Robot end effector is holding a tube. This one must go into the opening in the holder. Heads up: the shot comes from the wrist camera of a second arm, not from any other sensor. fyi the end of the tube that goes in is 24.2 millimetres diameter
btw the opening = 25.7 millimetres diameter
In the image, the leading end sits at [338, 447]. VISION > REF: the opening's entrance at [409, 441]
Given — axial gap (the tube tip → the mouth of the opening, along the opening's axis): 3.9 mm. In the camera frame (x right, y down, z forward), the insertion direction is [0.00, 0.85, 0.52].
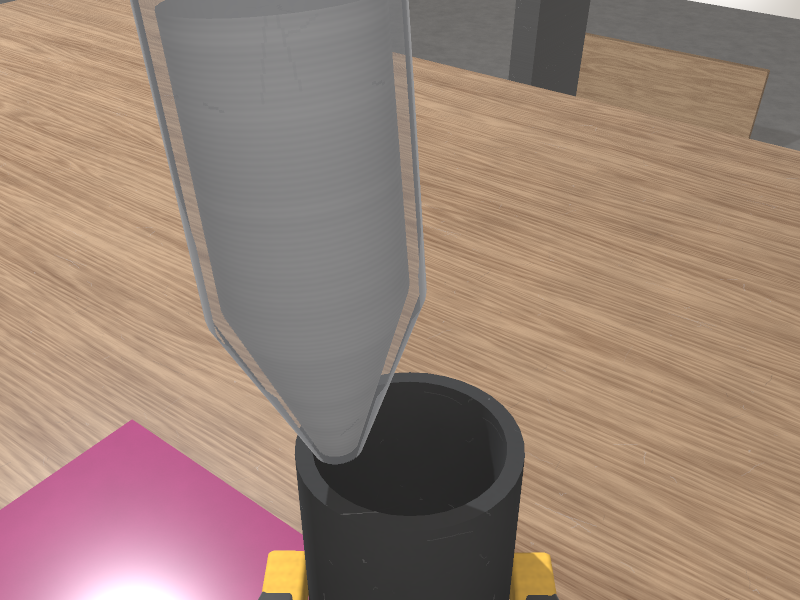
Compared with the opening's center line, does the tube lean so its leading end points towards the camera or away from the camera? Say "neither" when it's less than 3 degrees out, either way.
neither
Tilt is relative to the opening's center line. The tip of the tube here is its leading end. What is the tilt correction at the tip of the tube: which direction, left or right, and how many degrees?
Left, 4°
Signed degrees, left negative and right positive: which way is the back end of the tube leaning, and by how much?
-4°
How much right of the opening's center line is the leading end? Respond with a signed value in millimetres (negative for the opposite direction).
-9.1
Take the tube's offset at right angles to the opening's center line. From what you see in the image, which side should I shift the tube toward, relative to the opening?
The right
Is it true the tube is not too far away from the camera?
Yes
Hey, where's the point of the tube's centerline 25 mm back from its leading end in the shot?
[312, 270]
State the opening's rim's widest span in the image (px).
195 px
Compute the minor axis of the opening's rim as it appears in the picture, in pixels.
133 px
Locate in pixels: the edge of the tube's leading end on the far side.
[339, 431]
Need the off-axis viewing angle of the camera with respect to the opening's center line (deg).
48 degrees
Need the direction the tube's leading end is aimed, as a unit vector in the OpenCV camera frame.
[0.07, 0.86, 0.50]
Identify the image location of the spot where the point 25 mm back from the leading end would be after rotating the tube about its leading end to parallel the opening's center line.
[328, 272]
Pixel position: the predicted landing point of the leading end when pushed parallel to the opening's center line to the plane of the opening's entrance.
[340, 470]
